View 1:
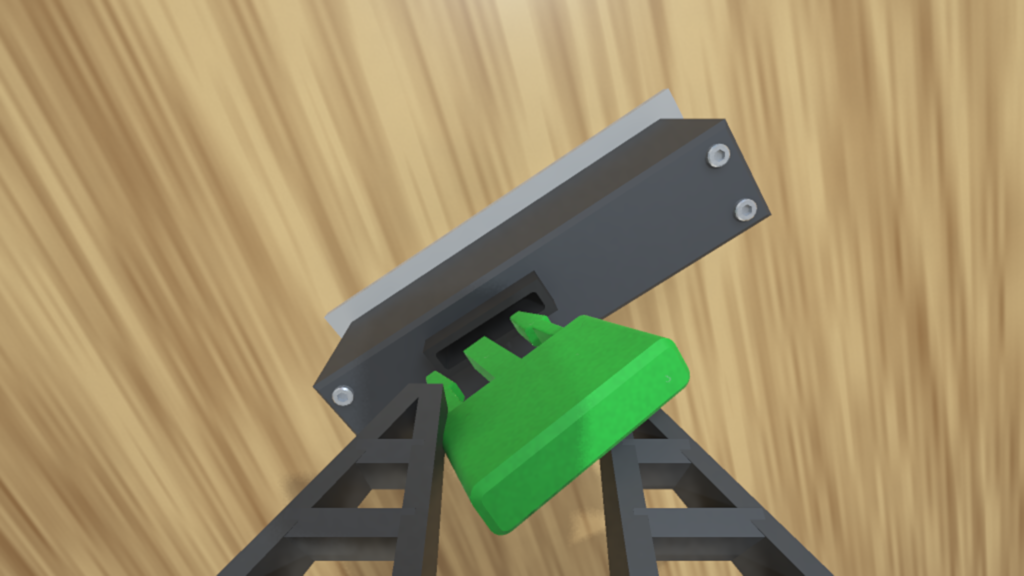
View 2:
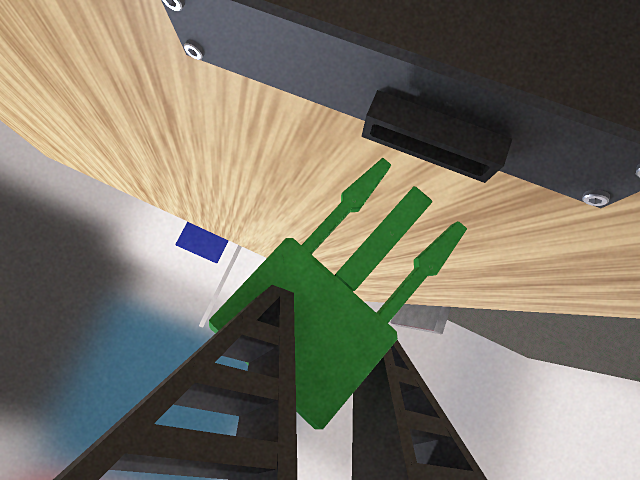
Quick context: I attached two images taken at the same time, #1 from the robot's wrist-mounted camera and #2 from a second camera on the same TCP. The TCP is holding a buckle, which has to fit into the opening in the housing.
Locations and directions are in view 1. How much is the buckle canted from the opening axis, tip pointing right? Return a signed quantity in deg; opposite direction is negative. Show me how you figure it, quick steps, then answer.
Tip at [478, 351]
30 mm back along its center line: [530, 390]
If it were straight, that would be at [480, 437]
The difference has a component of 52.4 px right
At about 6.75 px/mm, that's 52.4 / 6.75 = 7.8 mm
Its tail end leans asin(7.8 / 30) = 15° that way, so its tip points left
=> -15
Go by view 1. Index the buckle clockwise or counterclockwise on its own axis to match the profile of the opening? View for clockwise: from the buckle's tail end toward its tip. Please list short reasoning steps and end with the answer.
Across its tip, its midline runs from [430, 386] to [524, 318]
Matched to the opening, that would run from [432, 388] to [522, 316]
So it's rolled about 3° clockwise
=> counterclockwise
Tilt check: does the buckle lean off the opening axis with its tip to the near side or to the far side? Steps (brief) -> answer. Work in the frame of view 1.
Tip at [478, 351]
30 mm back along its center line: [530, 390]
If it were straight, that would be at [480, 437]
The difference has a component of 38.0 px to the near side
At about 5.92 px/mm, that's 38.0 / 5.92 = 6.4 mm
Its tail end leans asin(6.4 / 30) = 12° that way, so its tip points to the far side
=> far side
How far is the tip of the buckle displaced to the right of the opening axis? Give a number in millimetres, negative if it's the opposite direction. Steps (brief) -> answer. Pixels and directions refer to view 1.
Tip at [478, 351], opening at [490, 331]
Gap along the axis ≈ 10.0 mm
Pushed straight in, it lands at [478, 332]
Its miss has a component of 11.6 px left
Scale that way ≈ 4.53 px/mm
Offset = 11.6 / 4.53 = 2.6 mm
=> -2.6
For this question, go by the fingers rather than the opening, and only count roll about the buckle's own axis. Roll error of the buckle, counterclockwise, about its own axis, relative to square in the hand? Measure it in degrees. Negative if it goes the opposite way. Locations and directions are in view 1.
33
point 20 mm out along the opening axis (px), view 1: [493, 373]
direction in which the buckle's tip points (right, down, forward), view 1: [-0.32, -0.07, 0.95]
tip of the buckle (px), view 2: [421, 195]
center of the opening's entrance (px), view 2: [427, 150]
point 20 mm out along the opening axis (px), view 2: [397, 230]
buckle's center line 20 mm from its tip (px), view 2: [361, 263]
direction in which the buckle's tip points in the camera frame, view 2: [0.67, -0.73, 0.15]
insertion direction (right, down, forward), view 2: [0.38, -0.89, 0.24]
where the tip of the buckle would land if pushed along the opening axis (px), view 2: [435, 156]
